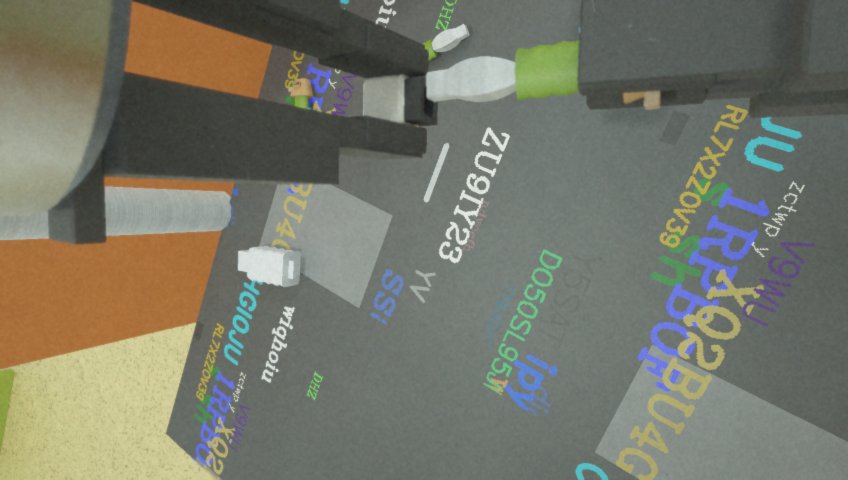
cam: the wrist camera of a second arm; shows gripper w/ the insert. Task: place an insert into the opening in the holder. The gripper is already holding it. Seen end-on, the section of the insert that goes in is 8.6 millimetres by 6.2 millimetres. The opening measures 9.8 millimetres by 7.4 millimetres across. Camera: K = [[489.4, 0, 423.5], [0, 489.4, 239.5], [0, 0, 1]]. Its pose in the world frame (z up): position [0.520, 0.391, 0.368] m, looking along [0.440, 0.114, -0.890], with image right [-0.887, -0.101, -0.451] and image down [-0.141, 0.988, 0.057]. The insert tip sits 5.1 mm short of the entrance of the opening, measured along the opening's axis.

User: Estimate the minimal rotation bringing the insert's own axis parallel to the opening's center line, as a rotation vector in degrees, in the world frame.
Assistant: [0, 3, -2]
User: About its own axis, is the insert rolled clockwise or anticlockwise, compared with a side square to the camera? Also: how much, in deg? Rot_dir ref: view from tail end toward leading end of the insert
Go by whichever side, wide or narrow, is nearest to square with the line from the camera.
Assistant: 15.1° clockwise
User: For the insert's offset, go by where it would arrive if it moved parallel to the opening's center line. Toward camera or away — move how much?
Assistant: 7.7 mm away from the camera.
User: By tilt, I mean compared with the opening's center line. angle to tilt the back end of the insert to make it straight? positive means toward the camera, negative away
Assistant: +3.1°
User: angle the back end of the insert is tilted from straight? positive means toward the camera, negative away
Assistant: -3.1°
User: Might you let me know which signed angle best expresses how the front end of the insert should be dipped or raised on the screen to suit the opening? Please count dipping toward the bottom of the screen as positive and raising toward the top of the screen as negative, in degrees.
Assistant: -1.7°
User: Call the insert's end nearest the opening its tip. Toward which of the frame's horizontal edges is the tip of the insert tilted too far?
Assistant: Toward the bottom edge
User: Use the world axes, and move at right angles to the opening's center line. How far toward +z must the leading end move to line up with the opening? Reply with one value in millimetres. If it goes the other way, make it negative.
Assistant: -8.5
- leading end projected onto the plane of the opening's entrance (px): (417, 88)
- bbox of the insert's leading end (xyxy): [426, 72, 434, 101]
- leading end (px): (430, 87)
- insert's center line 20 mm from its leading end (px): (488, 79)
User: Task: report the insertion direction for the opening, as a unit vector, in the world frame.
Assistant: [1.00, 0.08, -0.05]
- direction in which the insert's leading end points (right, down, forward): [-0.89, -0.02, 0.45]
